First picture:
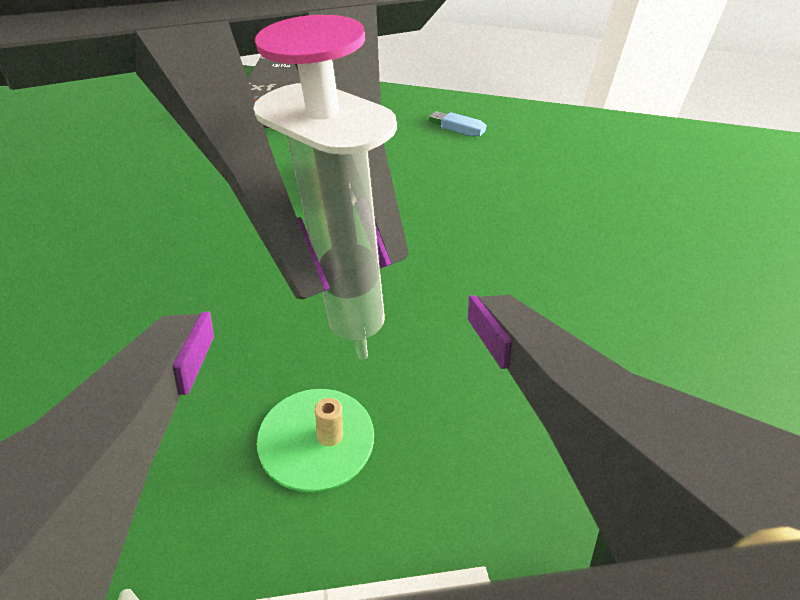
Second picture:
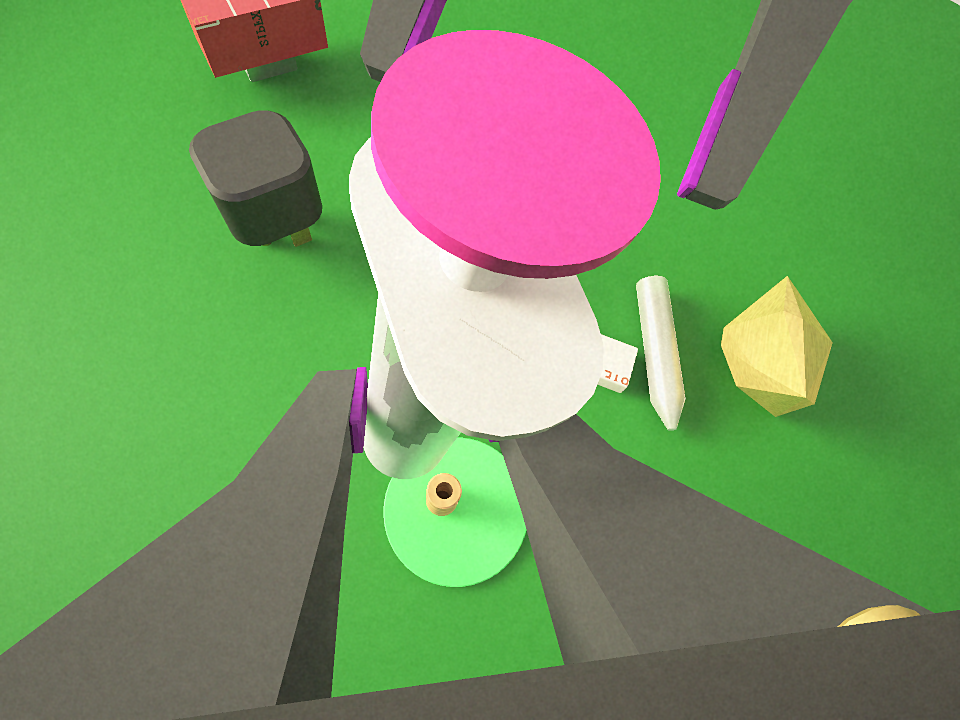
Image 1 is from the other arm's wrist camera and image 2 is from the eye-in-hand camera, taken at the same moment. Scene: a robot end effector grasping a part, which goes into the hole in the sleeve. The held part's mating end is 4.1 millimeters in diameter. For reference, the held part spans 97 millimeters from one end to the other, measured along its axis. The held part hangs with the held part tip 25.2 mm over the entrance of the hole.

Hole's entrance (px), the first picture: (328, 408)
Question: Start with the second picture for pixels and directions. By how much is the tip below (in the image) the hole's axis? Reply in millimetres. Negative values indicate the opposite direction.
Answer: -3.3
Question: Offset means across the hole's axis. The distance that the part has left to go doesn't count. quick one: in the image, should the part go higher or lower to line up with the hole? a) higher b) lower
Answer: b
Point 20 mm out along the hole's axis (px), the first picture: (325, 371)
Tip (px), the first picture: (362, 355)
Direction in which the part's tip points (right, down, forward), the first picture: [0.05, 0.69, 0.72]
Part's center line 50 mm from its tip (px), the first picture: (342, 233)
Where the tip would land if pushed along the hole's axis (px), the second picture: (401, 477)
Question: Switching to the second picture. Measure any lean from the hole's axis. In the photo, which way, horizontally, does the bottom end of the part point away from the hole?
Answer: Left
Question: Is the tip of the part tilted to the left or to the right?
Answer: The tip is tilted to the left.
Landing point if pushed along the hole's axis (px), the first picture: (362, 402)
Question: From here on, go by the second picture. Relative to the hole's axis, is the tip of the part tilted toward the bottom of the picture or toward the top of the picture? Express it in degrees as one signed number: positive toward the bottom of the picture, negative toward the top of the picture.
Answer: 1
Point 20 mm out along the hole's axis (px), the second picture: (447, 477)
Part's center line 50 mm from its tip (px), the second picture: (427, 380)
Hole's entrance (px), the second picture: (444, 490)
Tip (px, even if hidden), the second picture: (397, 457)
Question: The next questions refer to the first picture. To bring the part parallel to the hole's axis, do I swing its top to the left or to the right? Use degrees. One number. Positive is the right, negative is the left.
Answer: 6
